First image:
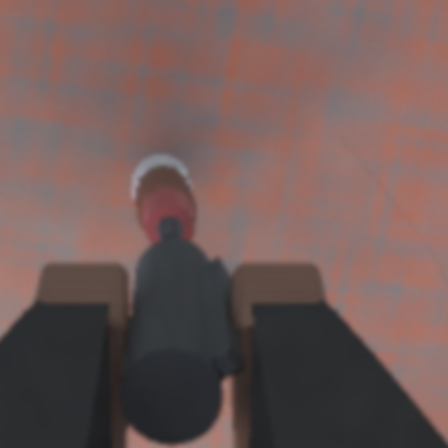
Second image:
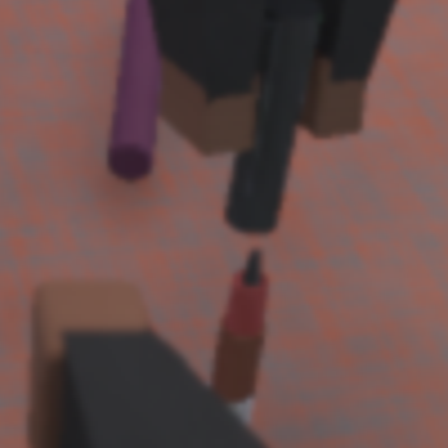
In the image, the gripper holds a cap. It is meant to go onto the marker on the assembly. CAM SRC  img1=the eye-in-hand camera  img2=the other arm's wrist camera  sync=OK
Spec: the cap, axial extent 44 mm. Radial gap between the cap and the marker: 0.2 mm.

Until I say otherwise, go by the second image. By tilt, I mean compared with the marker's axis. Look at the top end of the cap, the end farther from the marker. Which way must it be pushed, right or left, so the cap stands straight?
Left
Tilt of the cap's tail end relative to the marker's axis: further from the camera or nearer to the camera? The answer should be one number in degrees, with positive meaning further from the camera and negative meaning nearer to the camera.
3
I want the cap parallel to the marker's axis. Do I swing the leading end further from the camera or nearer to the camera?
further
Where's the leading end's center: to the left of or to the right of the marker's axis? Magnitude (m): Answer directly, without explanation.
left, 0.0019 m
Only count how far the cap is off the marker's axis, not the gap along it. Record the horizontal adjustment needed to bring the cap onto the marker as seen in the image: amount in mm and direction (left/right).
1.9 mm right
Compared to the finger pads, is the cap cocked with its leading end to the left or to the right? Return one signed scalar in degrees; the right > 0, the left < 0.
0
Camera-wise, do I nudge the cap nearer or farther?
nearer
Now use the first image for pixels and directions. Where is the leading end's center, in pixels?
[174, 274]
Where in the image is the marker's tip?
[172, 239]
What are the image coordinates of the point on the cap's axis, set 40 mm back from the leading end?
[171, 382]
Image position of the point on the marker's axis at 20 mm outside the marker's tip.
[179, 276]
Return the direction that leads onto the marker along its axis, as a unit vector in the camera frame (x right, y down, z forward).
[-0.05, -0.28, 0.96]
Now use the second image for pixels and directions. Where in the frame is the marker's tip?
[256, 251]
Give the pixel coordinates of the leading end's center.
[250, 219]
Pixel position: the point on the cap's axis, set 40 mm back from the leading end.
[287, 25]
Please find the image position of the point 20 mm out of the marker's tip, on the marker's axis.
[271, 162]
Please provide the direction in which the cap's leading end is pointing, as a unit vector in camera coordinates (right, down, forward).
[-0.02, 0.74, 0.67]
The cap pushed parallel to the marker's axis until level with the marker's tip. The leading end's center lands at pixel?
[247, 239]
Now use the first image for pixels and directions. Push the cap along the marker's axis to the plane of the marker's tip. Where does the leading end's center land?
[172, 265]
